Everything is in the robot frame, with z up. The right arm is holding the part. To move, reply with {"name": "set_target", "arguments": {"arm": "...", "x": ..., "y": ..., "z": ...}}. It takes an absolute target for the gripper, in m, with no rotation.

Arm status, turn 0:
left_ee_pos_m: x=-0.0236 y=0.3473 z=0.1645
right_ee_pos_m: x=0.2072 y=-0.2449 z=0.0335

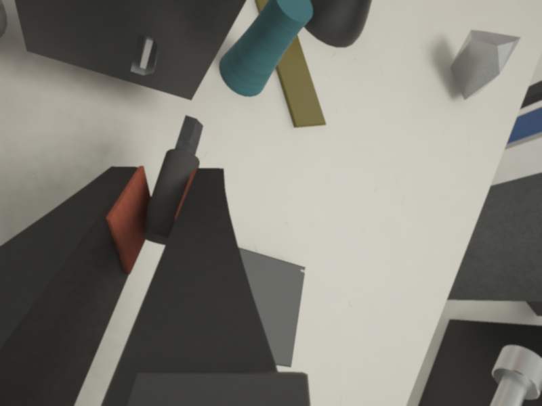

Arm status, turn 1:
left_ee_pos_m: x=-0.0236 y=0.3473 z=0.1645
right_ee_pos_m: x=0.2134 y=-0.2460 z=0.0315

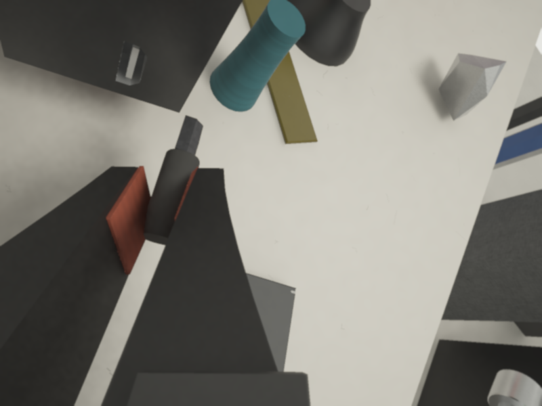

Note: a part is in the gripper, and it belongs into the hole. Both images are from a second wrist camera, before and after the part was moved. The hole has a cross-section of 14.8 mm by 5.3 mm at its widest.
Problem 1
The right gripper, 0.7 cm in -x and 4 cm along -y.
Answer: {"name": "set_target", "arguments": {"arm": "right", "x": 0.2064, "y": -0.2860, "z": 0.0315}}
